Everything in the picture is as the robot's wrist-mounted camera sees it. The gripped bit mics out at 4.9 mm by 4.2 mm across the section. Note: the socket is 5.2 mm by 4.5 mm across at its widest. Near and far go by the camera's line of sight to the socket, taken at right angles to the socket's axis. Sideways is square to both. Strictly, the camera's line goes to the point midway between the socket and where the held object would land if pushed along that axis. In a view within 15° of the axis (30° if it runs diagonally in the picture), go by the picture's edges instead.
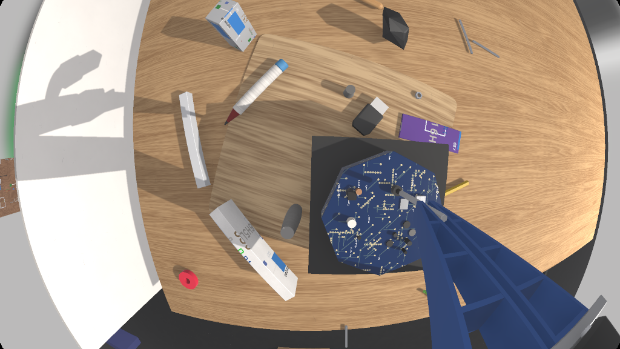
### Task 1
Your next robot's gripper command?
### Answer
It's lined up and straight, so guide it straight in.
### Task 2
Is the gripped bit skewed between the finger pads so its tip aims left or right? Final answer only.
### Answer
right
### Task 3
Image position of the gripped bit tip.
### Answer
(401, 193)
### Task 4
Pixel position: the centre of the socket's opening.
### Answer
(398, 191)
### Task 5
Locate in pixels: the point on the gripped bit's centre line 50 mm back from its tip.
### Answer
(429, 209)
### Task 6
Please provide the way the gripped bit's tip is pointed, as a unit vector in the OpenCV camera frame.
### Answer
[0.05, -0.12, 0.99]
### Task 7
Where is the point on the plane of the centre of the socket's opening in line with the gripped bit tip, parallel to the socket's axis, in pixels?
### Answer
(398, 191)
